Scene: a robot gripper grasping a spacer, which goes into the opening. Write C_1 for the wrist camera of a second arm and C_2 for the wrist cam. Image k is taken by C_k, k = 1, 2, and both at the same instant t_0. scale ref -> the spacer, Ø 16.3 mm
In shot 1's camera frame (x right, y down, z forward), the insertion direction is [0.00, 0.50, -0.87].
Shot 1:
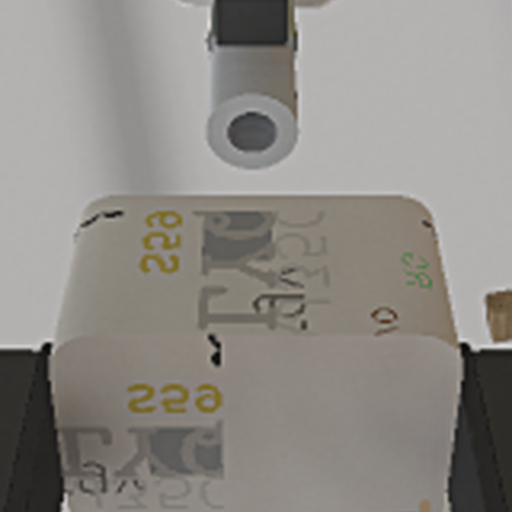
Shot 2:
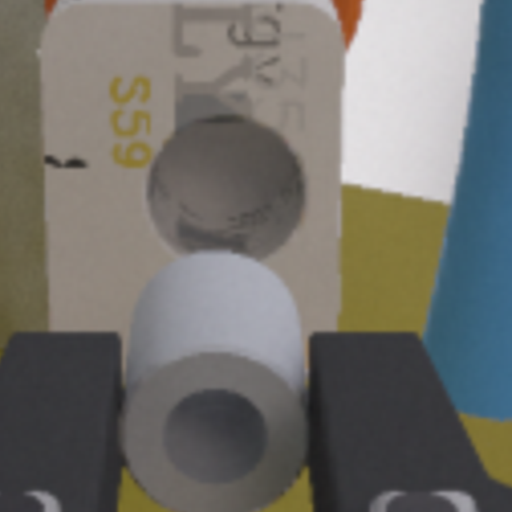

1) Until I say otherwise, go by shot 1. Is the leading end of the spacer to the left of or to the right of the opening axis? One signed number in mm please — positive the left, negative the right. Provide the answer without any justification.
0.1
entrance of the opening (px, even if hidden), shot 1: (252,313)
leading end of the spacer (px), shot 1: (252,132)
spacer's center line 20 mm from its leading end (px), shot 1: (252,69)
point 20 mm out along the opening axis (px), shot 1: (252,219)
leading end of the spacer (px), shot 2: (215,330)
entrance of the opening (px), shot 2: (225,195)
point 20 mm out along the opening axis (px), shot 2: (227,253)
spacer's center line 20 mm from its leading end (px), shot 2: (215,426)
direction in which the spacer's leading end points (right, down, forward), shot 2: [0.00, -0.32, 0.95]
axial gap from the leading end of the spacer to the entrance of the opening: 41.2 mm
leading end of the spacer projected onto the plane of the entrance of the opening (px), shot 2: (215,194)
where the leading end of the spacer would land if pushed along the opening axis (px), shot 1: (251,306)
